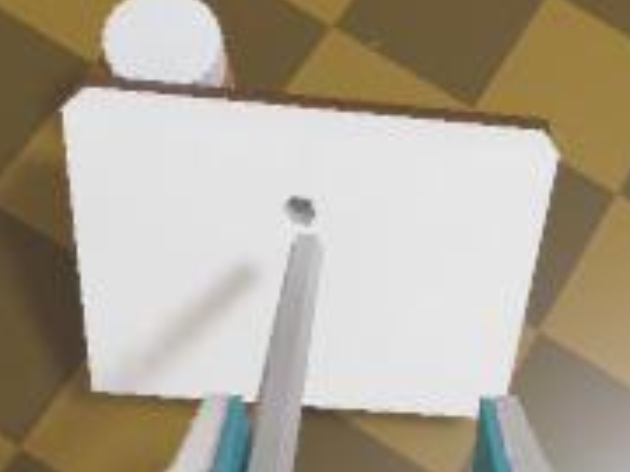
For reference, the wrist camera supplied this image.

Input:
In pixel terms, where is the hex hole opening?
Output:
[298, 212]
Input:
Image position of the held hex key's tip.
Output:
[307, 245]
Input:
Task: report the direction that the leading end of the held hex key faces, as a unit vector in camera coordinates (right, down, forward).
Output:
[-0.01, -0.52, 0.85]
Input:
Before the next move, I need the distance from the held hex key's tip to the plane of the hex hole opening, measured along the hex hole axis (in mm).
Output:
16.4
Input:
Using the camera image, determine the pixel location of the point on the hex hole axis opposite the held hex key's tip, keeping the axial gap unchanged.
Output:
[292, 243]
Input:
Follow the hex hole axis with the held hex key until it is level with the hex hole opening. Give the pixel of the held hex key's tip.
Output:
[312, 214]
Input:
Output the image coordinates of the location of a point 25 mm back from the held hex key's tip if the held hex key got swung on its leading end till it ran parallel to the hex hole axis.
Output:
[298, 304]
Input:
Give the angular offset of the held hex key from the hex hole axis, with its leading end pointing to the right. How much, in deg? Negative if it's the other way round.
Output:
1
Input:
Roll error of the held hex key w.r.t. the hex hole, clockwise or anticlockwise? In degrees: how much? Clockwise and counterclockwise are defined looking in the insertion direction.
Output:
Unclear from this view: probably between 0° and 29° anticlockwise. A closer look or another angle would help.
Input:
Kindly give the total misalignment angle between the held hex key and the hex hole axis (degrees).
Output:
1
